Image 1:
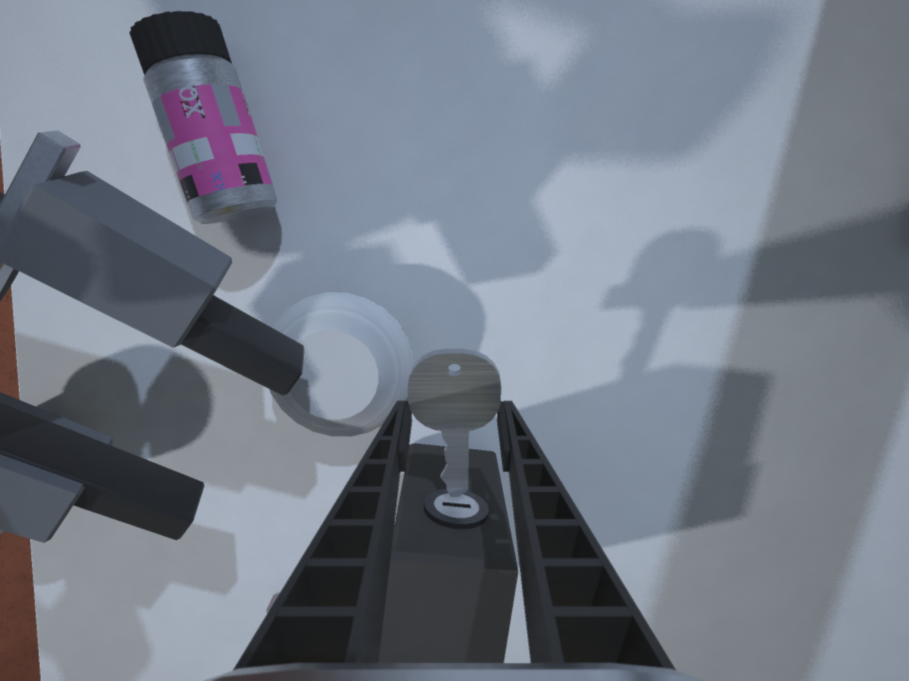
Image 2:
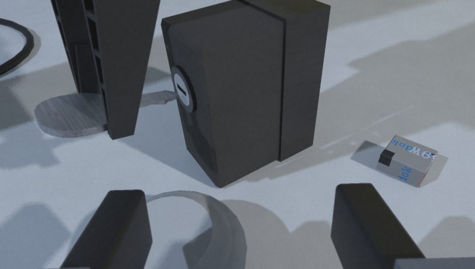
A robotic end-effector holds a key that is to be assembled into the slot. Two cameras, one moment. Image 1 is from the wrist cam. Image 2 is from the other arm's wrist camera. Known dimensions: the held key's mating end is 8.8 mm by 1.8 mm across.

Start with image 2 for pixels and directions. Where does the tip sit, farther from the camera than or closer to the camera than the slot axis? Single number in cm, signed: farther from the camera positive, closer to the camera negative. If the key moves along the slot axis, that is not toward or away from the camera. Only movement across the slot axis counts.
-0.04
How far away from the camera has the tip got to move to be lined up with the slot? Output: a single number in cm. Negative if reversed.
0.04
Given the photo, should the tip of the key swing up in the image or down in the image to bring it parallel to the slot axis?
up
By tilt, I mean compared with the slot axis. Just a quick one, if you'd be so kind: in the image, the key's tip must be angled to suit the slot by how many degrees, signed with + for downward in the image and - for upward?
-8°
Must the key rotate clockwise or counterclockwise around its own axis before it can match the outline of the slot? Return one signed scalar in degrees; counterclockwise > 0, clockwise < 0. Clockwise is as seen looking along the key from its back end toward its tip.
0
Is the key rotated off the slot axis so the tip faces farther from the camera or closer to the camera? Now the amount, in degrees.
farther, 13°
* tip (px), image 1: [454, 495]
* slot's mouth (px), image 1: [456, 505]
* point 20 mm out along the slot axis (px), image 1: [463, 449]
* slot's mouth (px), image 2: [181, 90]
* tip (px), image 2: [176, 95]
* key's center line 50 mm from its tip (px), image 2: [50, 118]
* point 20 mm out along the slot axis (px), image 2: [138, 105]
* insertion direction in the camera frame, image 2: [0.84, -0.38, 0.38]
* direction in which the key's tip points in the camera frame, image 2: [0.77, -0.24, 0.59]
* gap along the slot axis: 0.30 cm
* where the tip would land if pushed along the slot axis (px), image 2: [183, 92]
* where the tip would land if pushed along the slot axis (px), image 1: [453, 503]
